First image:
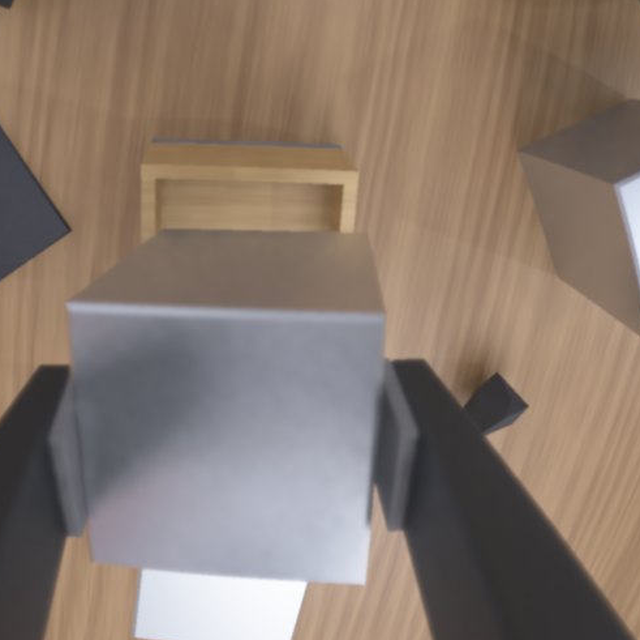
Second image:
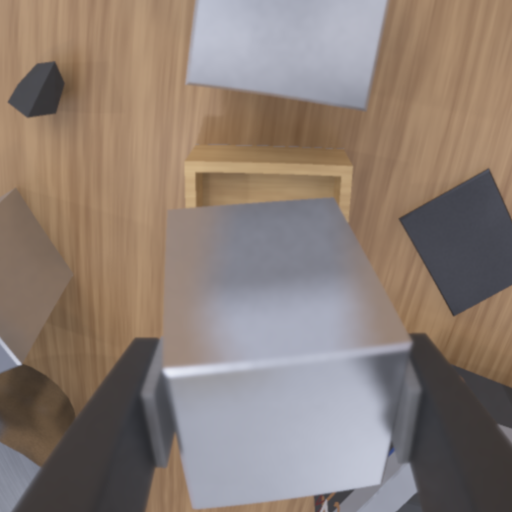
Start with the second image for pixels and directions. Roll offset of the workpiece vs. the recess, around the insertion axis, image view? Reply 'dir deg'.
ccw 3
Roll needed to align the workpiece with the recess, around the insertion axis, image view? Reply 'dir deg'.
cw 3
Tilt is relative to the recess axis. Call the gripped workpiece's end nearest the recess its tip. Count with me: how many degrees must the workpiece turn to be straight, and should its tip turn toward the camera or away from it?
8 degrees, away from the camera.
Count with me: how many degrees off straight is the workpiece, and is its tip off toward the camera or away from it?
8 degrees, toward the camera.
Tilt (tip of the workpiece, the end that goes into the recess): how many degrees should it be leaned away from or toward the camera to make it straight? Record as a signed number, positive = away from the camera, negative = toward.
8°
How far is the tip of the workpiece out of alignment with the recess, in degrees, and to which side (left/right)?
9 degrees, left
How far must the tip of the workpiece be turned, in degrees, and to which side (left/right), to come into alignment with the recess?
9 degrees, right
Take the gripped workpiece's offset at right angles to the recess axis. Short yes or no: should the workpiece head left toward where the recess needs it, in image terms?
No
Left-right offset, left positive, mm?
2.4 mm
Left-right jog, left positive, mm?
-2.4 mm
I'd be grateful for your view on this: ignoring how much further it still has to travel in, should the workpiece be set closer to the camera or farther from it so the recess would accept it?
farther
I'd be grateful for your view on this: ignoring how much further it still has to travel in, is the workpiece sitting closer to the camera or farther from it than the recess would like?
closer
